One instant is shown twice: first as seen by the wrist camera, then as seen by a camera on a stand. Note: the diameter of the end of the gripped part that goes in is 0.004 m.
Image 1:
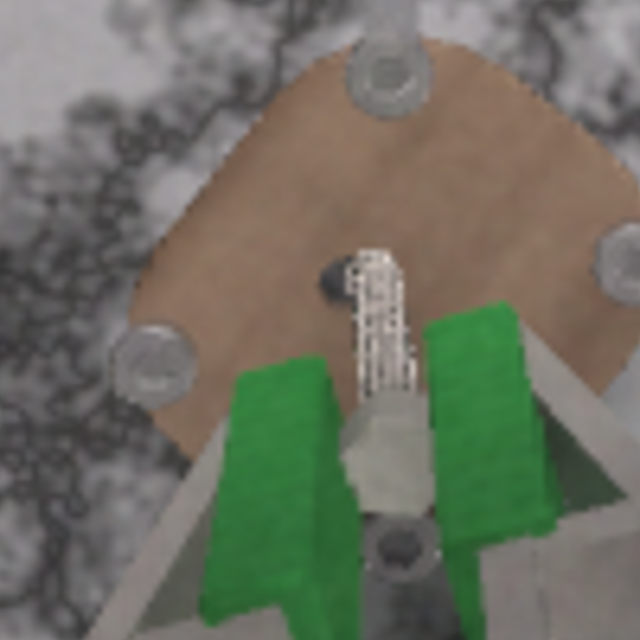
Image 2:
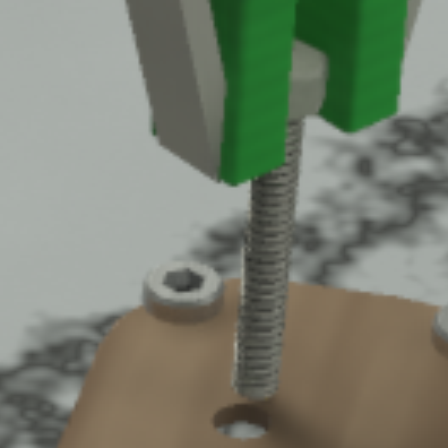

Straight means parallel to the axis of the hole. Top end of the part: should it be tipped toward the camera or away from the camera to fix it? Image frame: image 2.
toward

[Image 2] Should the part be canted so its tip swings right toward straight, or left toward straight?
Right

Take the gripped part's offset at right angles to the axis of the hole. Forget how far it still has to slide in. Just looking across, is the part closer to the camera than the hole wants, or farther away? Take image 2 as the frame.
farther away

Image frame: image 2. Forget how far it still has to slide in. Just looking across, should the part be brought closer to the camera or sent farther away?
closer

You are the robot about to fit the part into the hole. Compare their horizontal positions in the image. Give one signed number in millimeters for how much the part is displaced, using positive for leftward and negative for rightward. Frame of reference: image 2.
-0.9 mm

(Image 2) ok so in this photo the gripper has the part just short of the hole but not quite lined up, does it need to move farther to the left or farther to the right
farther to the left

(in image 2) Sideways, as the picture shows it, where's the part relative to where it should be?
Too far right
